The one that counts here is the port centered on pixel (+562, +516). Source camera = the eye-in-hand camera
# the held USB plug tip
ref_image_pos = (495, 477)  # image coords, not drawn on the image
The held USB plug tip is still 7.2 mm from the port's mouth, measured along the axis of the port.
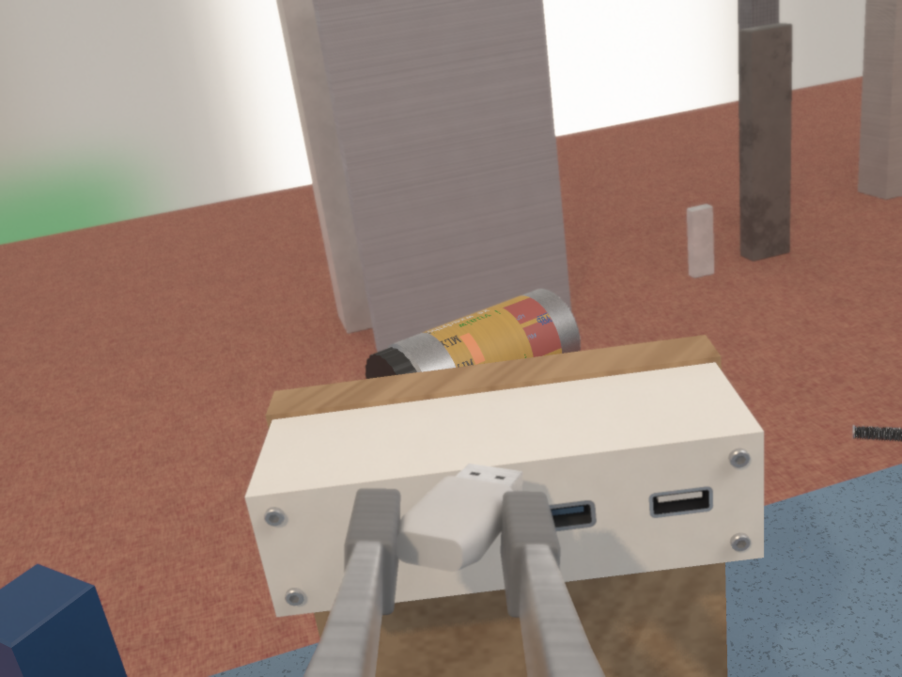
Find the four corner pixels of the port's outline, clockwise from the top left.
(533, 510), (590, 503), (592, 523), (535, 530)

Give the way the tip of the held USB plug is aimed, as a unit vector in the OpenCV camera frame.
[0.33, -0.17, 0.93]

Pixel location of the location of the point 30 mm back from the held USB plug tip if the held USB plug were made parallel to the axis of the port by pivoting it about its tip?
(505, 568)

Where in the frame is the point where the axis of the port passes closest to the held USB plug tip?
(567, 536)

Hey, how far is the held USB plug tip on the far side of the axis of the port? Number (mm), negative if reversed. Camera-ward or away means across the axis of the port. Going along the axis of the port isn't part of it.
-17.6

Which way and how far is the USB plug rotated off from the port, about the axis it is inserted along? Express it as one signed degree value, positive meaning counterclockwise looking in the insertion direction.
-7.7°

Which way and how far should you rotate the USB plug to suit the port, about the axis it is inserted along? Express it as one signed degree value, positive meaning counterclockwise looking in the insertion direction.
+7.7°

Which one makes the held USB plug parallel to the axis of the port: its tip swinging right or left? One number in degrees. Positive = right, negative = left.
-17.9

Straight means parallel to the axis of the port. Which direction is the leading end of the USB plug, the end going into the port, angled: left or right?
right

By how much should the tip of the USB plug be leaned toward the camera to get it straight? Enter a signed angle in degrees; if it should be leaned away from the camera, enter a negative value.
16.0°

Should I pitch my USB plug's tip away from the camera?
No.
